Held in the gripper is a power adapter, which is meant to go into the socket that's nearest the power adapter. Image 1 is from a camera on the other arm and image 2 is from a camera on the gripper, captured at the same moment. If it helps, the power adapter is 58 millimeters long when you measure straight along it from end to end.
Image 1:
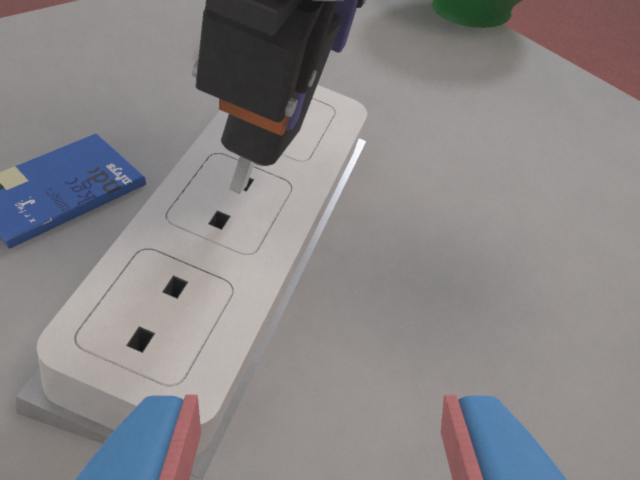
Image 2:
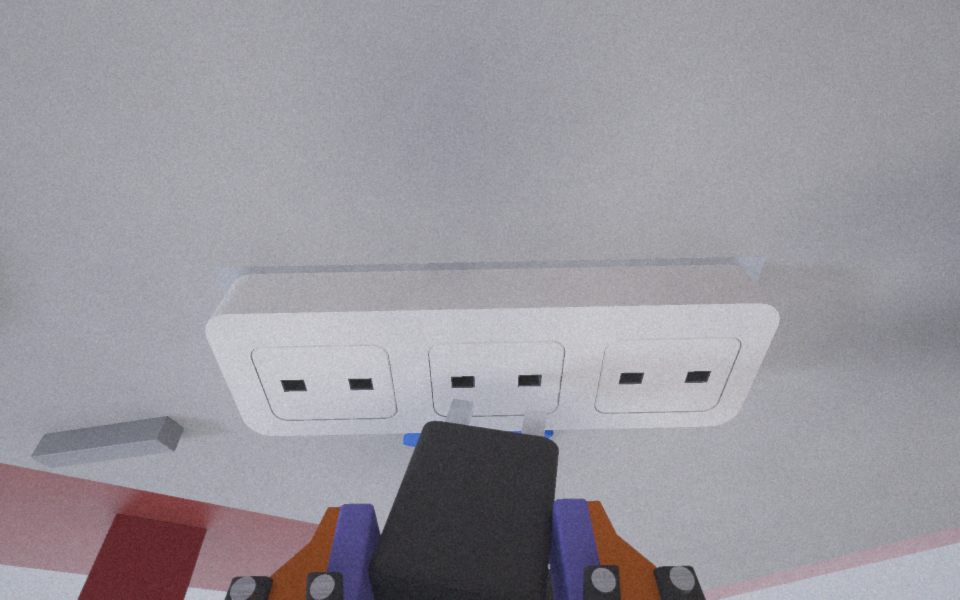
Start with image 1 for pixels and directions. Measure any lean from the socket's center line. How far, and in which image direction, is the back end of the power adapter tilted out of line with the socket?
6° to the right
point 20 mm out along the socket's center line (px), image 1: [239, 160]
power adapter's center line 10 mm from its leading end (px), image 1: [257, 150]
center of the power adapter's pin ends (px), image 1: [248, 174]
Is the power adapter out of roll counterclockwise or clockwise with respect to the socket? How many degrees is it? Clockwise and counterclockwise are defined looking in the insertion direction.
0°
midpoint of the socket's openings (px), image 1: [232, 200]
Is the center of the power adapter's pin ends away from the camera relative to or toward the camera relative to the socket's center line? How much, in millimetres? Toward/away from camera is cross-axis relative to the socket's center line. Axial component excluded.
1.2 mm toward
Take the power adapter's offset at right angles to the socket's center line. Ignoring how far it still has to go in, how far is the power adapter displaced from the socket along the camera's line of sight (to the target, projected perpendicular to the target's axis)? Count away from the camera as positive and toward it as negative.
-1.2 mm
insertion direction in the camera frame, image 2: [-0.02, -0.60, 0.80]
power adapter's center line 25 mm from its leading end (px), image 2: [483, 477]
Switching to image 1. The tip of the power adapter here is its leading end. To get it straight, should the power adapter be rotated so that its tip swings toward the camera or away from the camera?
Away from the camera
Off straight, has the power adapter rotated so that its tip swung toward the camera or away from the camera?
Toward the camera
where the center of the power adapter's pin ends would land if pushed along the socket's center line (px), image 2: [496, 372]
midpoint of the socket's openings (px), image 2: [496, 381]
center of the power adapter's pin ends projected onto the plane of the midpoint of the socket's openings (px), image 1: [242, 205]
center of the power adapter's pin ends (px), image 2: [499, 408]
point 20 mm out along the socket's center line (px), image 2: [499, 429]
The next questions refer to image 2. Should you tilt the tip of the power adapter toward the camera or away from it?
toward
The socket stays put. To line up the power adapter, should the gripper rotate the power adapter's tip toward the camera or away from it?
Rotate the tip 4° toward the camera.
